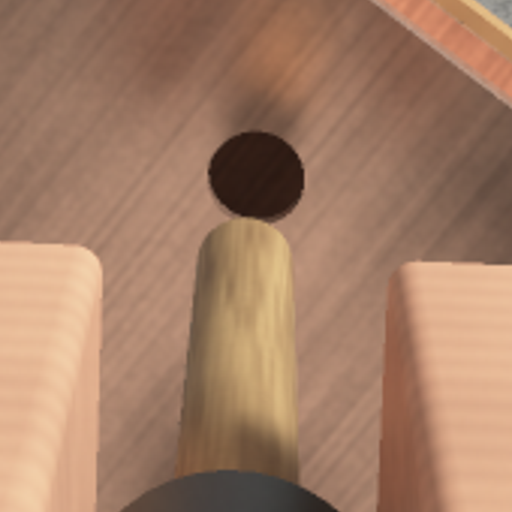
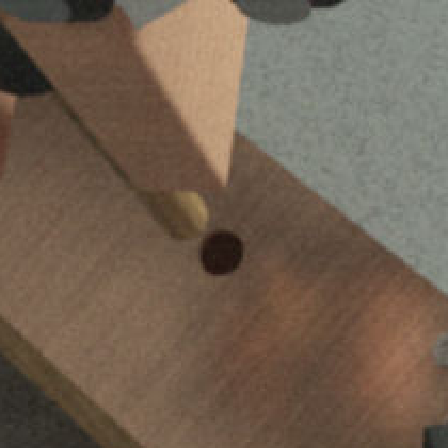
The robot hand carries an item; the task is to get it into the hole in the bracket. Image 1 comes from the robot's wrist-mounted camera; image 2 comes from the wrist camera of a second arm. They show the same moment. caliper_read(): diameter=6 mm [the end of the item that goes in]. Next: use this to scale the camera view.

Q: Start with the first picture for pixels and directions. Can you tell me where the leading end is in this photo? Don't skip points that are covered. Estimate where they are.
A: [244, 264]
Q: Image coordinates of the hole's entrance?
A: [255, 178]
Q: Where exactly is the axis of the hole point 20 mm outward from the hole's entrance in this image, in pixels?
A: [244, 269]
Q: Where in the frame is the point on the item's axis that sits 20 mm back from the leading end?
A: [240, 374]
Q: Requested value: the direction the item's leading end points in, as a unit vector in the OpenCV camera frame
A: [0.06, -0.14, 0.99]
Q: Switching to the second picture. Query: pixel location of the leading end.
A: [184, 217]
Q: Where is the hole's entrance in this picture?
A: [220, 252]
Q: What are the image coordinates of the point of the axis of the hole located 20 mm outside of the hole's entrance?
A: [179, 205]
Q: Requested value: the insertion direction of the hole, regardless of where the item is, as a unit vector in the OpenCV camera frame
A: [0.25, 0.16, 0.95]
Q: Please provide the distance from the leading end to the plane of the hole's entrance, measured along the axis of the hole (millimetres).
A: 17.2
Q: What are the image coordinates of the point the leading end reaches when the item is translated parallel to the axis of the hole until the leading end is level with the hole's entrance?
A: [219, 256]
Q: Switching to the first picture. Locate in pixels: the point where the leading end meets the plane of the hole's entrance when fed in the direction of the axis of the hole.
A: [254, 187]
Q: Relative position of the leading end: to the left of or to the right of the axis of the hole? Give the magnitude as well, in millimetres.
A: 0.0 mm
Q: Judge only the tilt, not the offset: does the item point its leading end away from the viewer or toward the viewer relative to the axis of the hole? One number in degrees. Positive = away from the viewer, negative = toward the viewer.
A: 1
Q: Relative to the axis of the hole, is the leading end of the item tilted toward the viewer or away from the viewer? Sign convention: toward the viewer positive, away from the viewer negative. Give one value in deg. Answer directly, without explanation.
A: -1
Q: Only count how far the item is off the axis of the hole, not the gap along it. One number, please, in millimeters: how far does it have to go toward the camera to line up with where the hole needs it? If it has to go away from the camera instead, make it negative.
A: +0.6 mm
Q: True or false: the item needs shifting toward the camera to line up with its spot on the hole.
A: True
